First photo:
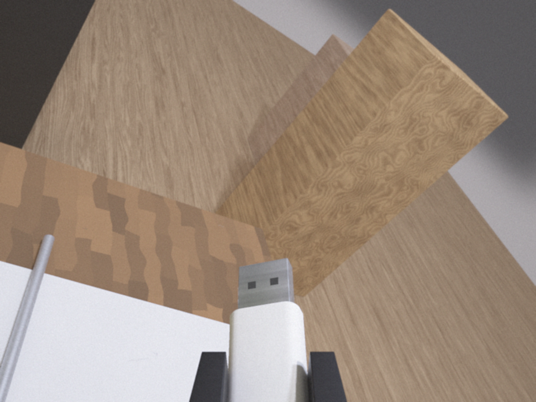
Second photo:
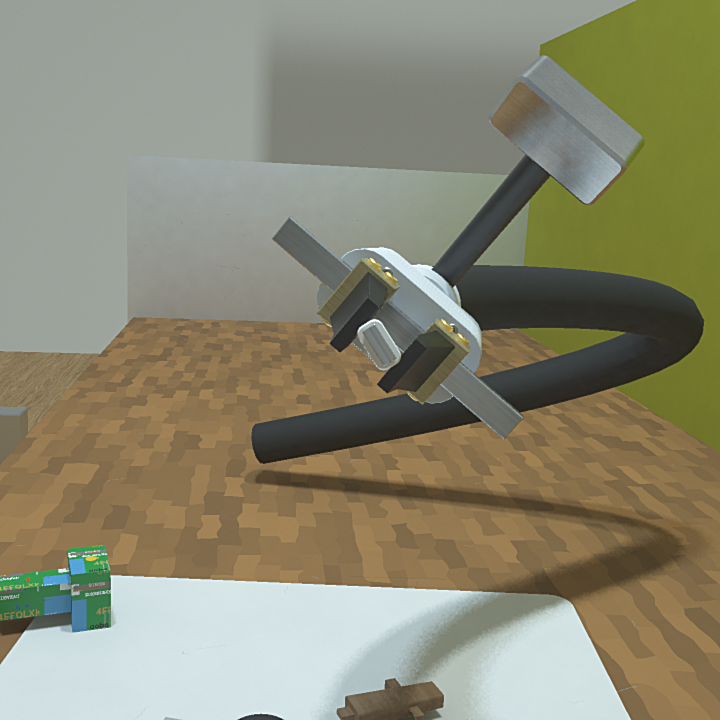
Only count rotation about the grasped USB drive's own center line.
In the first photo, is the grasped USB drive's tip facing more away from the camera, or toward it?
away

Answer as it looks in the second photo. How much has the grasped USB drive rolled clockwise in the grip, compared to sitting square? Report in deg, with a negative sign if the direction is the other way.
17.0

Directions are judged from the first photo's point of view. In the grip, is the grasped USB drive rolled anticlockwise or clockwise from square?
anticlockwise

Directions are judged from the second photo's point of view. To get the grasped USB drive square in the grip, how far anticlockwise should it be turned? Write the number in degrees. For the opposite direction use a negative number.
17.0
